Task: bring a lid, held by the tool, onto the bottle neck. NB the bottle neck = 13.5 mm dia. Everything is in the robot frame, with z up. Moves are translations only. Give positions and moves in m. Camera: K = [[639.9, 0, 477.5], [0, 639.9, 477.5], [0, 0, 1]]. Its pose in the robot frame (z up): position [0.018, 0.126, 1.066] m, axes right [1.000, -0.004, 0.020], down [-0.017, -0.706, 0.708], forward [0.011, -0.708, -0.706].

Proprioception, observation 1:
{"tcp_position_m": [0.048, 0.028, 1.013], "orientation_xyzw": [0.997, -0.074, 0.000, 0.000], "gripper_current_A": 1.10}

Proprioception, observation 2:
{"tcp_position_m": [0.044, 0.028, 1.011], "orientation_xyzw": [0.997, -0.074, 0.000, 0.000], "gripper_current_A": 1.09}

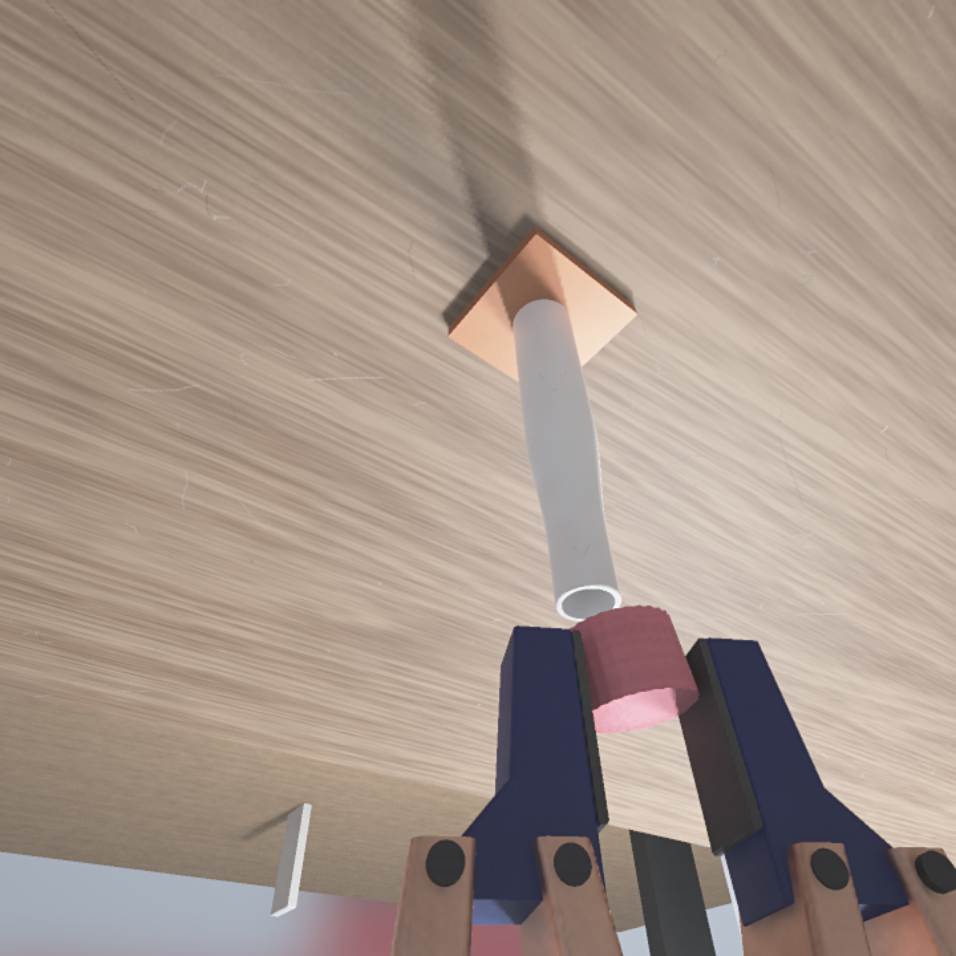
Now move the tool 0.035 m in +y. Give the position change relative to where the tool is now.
[0.000, 0.035, 0.000]

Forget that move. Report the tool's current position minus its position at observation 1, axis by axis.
[-0.004, 0.000, -0.002]

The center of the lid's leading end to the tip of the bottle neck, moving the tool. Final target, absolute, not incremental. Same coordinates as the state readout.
[0.043, 0.015, 0.996]
